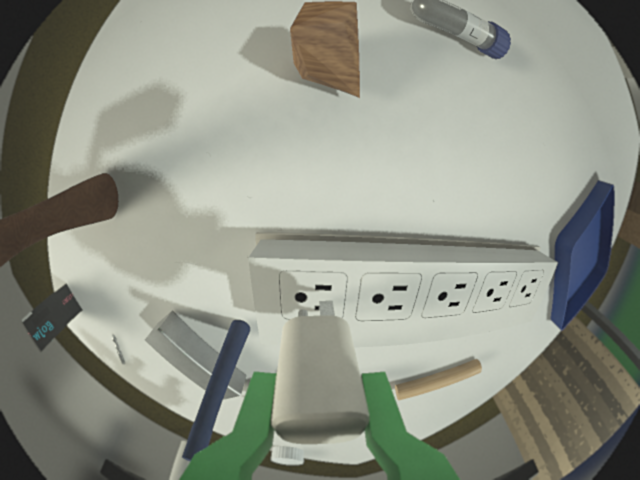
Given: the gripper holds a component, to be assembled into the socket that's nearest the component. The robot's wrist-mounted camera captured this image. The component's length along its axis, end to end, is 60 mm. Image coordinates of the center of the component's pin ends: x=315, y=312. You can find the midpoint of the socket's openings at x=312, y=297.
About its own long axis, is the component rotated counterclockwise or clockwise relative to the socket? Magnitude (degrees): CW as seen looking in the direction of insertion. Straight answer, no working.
2 deg counterclockwise
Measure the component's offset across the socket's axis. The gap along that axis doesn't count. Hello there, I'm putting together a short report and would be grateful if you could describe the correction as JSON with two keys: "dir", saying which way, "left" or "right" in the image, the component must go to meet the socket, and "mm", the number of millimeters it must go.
{"dir": "left", "mm": 1.4}
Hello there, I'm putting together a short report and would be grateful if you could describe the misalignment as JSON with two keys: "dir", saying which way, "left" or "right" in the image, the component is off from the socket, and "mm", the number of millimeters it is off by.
{"dir": "right", "mm": 1.4}
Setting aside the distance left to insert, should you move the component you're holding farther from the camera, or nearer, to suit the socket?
Nearer
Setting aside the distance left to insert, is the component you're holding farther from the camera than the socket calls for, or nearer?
Farther
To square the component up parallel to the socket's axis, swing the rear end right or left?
Left
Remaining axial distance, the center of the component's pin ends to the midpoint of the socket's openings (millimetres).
7.2 mm
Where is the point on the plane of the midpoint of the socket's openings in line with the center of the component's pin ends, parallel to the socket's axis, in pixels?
x=315, y=303
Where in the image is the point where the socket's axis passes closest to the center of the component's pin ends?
x=312, y=306
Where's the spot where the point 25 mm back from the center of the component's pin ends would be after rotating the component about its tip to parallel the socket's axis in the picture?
x=314, y=350
